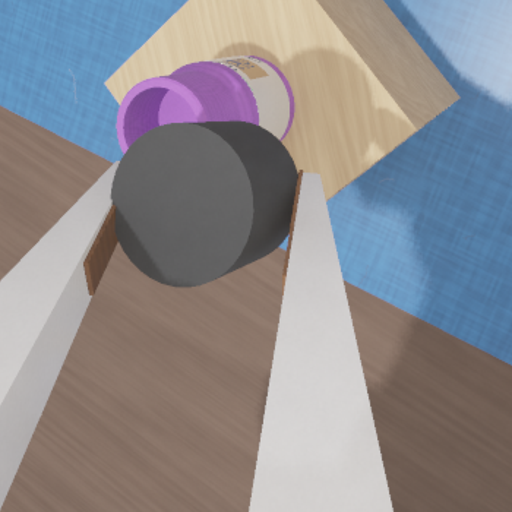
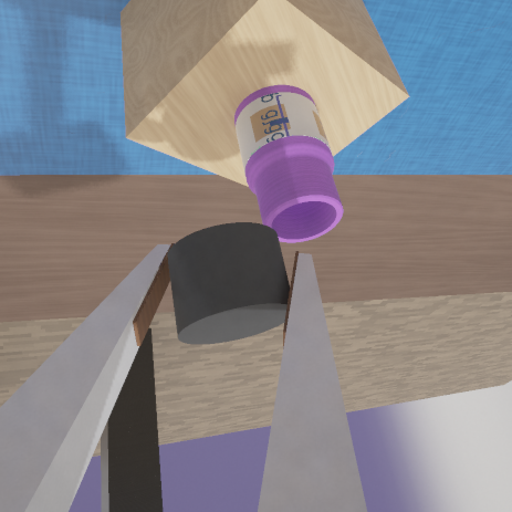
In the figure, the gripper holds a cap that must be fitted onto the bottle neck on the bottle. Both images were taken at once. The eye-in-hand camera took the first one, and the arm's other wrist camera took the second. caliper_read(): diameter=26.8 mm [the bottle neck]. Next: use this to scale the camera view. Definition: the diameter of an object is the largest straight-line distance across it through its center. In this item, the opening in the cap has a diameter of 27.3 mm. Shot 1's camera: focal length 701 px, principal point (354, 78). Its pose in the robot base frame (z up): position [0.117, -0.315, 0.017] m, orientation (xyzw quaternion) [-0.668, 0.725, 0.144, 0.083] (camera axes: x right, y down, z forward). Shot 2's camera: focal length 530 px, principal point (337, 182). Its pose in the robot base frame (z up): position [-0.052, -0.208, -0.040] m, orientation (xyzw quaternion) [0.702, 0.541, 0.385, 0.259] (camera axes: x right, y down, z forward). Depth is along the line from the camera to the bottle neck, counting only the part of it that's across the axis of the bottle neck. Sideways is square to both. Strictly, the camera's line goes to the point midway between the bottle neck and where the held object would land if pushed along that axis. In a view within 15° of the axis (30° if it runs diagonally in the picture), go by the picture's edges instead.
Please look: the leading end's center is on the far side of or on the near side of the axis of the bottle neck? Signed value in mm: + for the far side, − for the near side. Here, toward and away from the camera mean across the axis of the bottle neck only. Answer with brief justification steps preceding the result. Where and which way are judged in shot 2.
Shot 2: leading end at (224, 247), bottle neck at (304, 221)
Shot 1: leading end at (235, 191), bottle neck at (160, 130)
Let g be the gap along the axis, d the offset away from shot 2's camera, and s the offset to the right in shot 2
s ≈ -25.8 mm
In shot 2 it looks 1.0 mm out along the axis: 0.85 g + 0.53 d + 0.05 s = 1.0
In shot 1 it looks 18.1 mm across the axis (down is positive): -0.95 d - 0.32 s = 18.1
Solving: g = 9.2 mm, d = -10.4 mm
Answer: -10.4
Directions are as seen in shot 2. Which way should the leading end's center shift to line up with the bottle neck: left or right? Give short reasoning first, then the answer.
Leading end at (224, 247), bottle neck at (304, 221)
Gap along the axis ≈ 9.1 mm
Pushed straight on, it lands at (219, 221)
Its miss has a component of 82.5 px left
Scale that way ≈ 3.2 px/mm
Offset = 82.5 / 3.2 = 25.8 mm
Answer: right
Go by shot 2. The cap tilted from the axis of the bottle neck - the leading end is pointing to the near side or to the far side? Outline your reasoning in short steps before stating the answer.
Leading end at (224, 247)
20 mm back along its center line: (236, 312)
If it were straight, that would be at (234, 309)
The difference has a component of 4.3 px to the far side
At about 1.54 px/mm, that's 4.3 / 1.54 = 2.8 mm
Its rear end leans asin(2.8 / 20) = 8° that way, so its leading end points to the near side
Answer: near side
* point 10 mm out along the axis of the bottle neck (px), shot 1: (136, 137)
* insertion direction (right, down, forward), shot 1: [0.31, -0.10, 0.94]
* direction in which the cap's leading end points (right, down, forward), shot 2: [-0.26, -0.85, 0.45]
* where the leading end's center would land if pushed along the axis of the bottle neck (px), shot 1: (253, 181)
